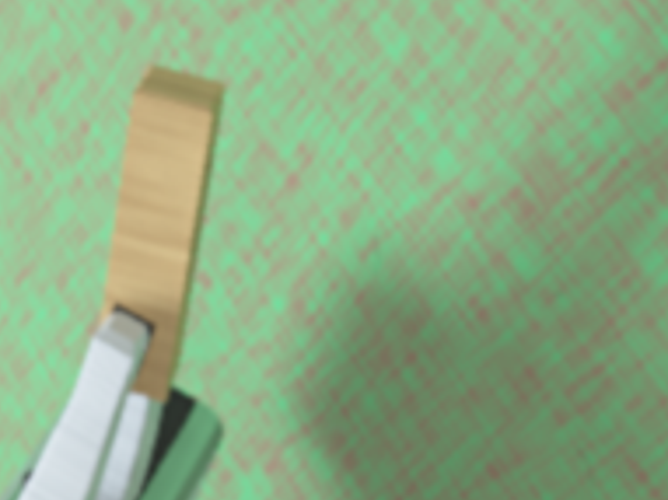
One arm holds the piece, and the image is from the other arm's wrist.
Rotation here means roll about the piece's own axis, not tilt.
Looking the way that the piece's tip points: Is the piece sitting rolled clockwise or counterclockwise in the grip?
Clockwise
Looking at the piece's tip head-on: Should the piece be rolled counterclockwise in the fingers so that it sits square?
No
